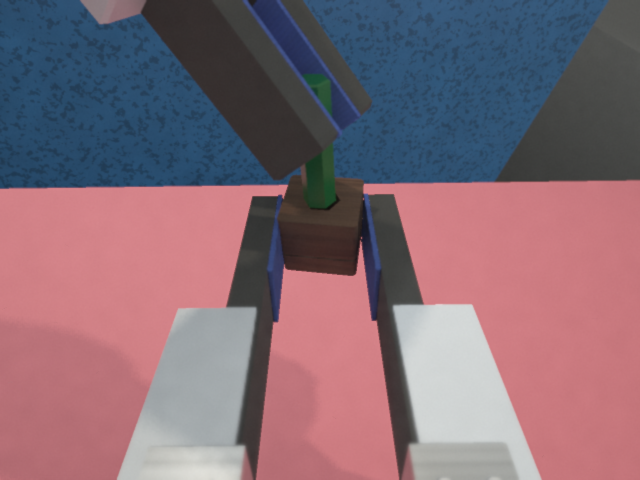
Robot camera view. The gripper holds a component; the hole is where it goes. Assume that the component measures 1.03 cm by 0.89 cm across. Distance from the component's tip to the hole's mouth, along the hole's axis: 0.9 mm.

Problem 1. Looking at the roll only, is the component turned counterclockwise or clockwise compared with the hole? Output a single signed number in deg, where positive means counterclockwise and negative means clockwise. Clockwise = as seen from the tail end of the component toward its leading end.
0
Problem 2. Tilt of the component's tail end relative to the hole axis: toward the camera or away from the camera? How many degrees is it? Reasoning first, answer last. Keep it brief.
If it were straight, the component would be seen about 49° from end-on
It's seen about 55° from end-on
Its tail end leans 55 - 49 = 6° away from the camera, so its leading end points toward the camera
Answer: away, 6°
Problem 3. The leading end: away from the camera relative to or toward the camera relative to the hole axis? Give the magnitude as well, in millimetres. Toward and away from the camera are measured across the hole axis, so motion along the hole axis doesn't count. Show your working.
Leading end at (319, 200), hole at (322, 199)
Gap along the axis ≈ 0.9 mm
Pushed straight in, it lands at (319, 202)
Its miss has a component of 3.6 px toward the camera
Scale that way ≈ 2.05 px/mm
Offset = 3.6 / 2.05 = 1.8 mm
Answer: toward, 1.8 mm
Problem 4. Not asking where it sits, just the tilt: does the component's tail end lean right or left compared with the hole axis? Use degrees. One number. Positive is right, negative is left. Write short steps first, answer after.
Leading end at (319, 200)
30 mm back along its center line: (312, 110)
If it were straight, that would be at (314, 115)
The difference has a component of 1.7 px left
At about 3.71 px/mm, that's 1.7 / 3.71 = 0.5 mm
Its tail end leans asin(0.5 / 30) = 1° that way, so its leading end points right
Answer: -1
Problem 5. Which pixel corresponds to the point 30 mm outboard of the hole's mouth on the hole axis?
(317, 114)
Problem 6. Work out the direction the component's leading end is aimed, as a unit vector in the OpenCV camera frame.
[0.06, 0.76, 0.64]
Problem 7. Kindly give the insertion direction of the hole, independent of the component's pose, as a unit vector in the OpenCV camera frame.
[0.04, 0.69, 0.72]
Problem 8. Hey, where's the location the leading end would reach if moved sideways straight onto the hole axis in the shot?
(321, 197)
